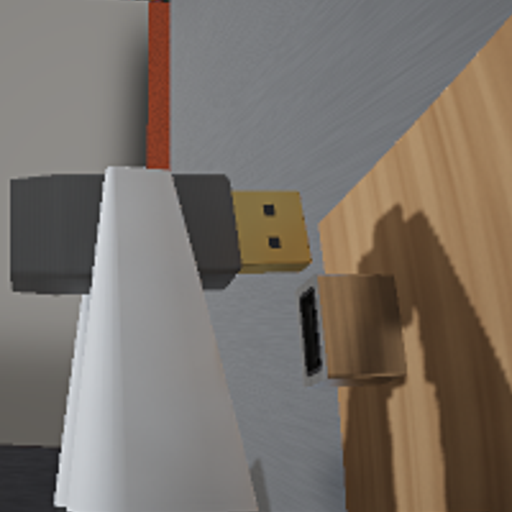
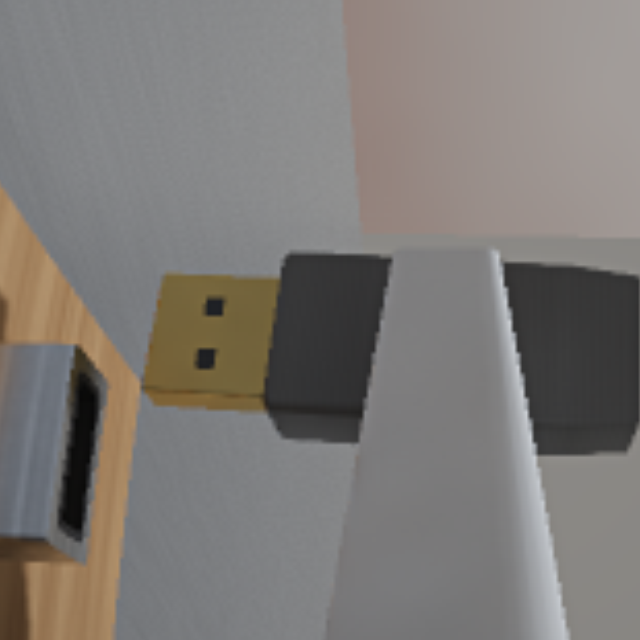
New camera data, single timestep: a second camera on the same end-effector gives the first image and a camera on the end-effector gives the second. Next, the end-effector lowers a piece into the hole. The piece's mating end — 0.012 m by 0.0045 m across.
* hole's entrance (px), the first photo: (310, 332)
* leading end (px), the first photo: (301, 231)
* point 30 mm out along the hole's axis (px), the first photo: (124, 331)
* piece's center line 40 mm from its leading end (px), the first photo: (39, 235)
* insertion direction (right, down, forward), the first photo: [0.99, 0.04, 0.14]
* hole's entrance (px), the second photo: (79, 456)
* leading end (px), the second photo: (157, 338)
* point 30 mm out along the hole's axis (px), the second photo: (438, 466)
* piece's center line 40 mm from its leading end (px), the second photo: (587, 362)
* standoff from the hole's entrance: 3 mm
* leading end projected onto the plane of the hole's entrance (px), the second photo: (126, 338)
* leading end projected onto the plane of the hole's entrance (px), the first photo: (319, 232)
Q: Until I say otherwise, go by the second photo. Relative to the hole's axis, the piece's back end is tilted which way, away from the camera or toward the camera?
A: toward
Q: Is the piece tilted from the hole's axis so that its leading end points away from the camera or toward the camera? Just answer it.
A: away
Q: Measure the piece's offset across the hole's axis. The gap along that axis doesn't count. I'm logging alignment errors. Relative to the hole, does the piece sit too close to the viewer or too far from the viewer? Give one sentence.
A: It sits too far from the viewer.
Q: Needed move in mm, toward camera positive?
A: 12 mm
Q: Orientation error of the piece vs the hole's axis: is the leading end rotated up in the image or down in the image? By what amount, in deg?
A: up, 2°
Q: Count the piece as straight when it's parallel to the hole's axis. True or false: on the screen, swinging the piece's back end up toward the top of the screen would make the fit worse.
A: False
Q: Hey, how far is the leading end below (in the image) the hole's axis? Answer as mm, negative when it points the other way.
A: -11
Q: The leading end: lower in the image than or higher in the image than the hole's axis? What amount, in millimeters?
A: higher, 11 mm
